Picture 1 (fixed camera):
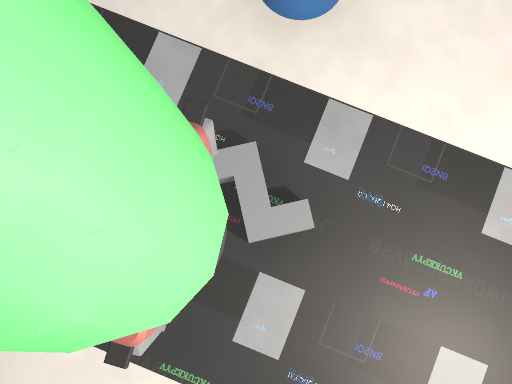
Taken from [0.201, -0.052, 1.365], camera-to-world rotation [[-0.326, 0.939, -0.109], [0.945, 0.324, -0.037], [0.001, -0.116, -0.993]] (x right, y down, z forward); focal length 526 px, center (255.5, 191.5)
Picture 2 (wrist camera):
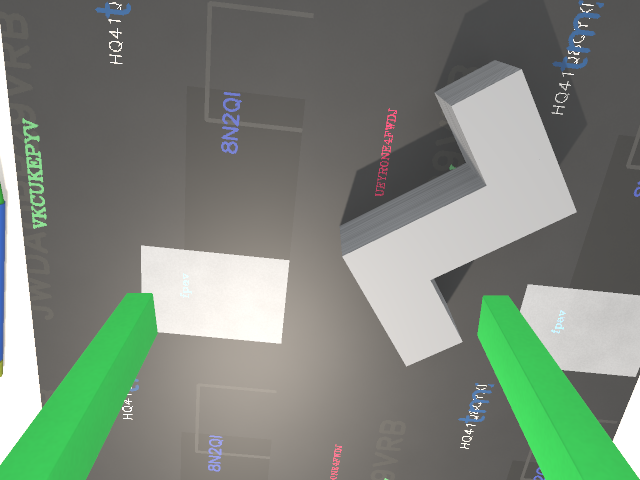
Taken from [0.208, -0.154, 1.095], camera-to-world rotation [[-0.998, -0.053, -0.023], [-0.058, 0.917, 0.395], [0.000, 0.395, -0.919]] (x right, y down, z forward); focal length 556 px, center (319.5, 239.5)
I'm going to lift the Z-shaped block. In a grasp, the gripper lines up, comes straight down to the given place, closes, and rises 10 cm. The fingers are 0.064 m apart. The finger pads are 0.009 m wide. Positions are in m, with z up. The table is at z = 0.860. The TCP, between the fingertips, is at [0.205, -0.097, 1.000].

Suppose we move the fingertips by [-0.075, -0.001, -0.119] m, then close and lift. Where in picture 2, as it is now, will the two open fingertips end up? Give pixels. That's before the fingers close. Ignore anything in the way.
[427, 166] and [588, 167]

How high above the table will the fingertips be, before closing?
0.021 m

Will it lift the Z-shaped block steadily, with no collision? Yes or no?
Yes

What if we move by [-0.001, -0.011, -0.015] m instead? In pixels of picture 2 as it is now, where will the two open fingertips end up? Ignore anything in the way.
[175, 232] and [474, 235]

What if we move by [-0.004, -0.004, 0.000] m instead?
[173, 295] and [502, 297]
